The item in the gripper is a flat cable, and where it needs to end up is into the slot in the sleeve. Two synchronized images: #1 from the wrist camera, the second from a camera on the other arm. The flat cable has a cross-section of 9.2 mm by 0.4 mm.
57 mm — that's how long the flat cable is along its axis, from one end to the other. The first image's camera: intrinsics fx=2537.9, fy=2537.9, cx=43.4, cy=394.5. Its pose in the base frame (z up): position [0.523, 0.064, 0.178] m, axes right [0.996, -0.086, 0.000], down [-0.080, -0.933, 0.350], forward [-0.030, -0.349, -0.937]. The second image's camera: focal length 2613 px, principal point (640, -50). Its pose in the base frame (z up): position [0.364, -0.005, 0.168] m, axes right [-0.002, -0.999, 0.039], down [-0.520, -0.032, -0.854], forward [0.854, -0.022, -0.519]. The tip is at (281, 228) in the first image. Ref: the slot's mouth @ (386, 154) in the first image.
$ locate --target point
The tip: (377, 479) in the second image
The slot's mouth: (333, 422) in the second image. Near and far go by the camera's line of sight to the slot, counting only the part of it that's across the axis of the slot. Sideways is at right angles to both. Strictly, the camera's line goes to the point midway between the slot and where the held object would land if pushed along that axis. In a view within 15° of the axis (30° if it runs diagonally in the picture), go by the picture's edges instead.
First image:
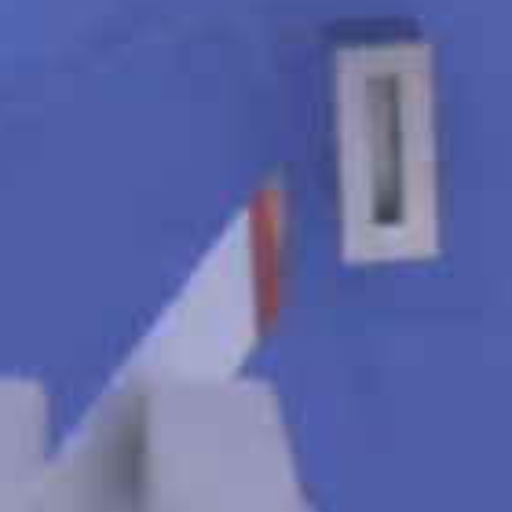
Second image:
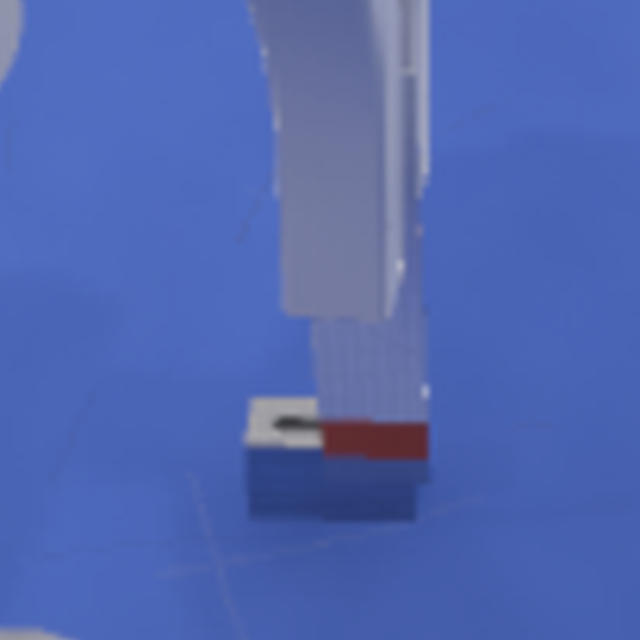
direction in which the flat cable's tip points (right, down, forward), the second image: [-0.04, 0.66, 0.75]
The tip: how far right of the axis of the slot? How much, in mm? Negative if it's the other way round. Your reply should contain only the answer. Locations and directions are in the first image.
-8.5
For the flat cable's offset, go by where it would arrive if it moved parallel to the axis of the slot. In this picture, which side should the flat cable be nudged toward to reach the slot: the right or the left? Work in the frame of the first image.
It should be nudged toward the right.
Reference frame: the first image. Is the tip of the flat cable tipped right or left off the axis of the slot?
right
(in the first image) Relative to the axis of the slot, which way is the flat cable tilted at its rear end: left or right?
left
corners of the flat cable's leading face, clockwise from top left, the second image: (325, 476), (430, 479), (430, 483), (325, 480)
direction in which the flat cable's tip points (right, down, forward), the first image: [0.29, -0.36, 0.89]
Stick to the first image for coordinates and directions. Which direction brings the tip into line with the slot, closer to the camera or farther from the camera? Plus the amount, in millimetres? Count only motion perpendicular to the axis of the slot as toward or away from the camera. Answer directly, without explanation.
closer, 2.2 mm
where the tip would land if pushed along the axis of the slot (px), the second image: (378, 481)
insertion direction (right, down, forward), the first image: [0.00, -0.35, 0.94]
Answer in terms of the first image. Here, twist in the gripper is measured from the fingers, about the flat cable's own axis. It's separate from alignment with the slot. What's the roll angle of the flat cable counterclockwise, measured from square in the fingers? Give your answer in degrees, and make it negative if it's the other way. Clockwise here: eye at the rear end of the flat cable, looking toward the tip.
5
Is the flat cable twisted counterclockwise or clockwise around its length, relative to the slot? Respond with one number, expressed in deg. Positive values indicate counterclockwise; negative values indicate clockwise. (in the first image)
0
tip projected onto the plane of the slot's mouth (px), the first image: (281, 228)
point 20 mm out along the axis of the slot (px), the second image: (328, 246)
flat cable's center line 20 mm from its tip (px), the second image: (369, 355)
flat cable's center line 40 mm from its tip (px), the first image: (129, 447)
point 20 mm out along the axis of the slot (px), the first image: (427, 239)
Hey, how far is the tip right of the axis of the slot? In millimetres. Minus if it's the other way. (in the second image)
3.8
